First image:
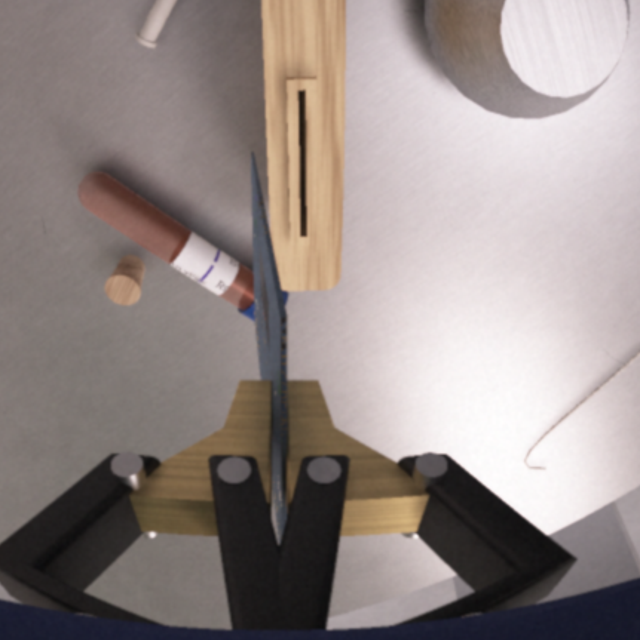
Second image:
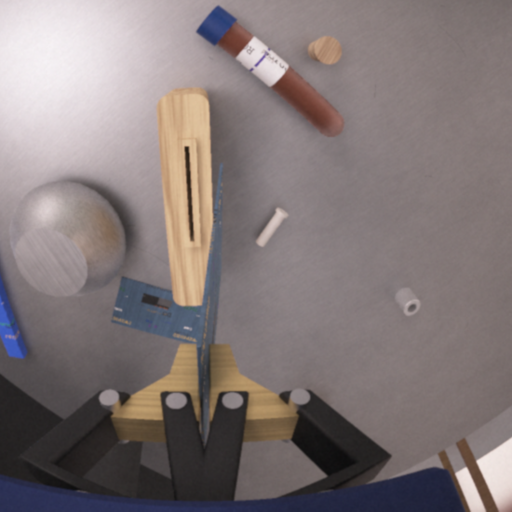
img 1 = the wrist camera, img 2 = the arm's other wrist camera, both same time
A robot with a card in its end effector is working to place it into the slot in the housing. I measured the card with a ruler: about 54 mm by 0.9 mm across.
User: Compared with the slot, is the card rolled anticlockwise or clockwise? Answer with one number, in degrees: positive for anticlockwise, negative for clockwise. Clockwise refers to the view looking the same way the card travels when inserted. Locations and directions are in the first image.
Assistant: -2

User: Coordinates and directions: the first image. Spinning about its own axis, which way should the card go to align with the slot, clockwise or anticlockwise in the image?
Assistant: It should go anticlockwise.

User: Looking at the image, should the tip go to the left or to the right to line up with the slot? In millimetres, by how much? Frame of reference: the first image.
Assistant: right, 15.3 mm

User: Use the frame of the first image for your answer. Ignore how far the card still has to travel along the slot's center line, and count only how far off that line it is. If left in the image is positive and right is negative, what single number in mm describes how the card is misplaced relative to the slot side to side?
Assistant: +15.3 mm

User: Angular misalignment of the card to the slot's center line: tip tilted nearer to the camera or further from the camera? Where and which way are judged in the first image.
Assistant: further

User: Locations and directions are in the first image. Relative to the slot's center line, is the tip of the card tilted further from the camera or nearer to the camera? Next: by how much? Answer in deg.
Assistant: further, 8°

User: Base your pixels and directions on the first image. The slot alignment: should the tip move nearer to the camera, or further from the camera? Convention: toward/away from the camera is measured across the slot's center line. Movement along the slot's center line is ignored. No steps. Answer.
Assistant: nearer

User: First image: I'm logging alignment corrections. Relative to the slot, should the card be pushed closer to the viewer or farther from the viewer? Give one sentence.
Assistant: It should be pushed closer to the viewer.

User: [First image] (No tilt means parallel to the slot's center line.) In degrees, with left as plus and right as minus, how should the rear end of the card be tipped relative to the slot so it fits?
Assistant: +5°

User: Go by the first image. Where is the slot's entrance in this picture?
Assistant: (302, 167)

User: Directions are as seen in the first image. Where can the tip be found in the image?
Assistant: (254, 244)

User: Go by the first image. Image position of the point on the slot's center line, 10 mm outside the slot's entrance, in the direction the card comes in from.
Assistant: (304, 179)

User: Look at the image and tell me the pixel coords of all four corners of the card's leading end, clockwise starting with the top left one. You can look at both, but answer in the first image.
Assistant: (250, 156), (254, 156), (257, 322), (254, 322)

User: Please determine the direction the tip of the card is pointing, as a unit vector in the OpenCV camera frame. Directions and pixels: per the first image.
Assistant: [-0.09, -0.33, 0.94]

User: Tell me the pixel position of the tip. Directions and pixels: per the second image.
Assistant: (221, 221)

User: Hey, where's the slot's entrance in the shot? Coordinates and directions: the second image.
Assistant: (189, 196)

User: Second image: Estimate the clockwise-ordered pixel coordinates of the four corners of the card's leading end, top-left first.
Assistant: (220, 165), (222, 165), (221, 267), (219, 267)

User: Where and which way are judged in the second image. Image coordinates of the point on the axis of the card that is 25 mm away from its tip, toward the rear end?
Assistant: (217, 257)

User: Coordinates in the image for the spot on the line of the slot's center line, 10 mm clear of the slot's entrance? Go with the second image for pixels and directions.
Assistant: (188, 203)

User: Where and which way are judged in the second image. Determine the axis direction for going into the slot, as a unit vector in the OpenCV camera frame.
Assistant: [0.00, -0.45, 0.89]

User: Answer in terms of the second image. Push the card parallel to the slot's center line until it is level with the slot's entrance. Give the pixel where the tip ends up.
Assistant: (217, 187)

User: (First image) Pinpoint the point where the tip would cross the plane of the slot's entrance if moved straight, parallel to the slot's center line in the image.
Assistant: (259, 180)

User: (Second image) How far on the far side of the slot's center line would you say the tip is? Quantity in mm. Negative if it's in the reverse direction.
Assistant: -5.4

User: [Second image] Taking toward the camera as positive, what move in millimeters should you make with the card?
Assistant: -5.4 mm
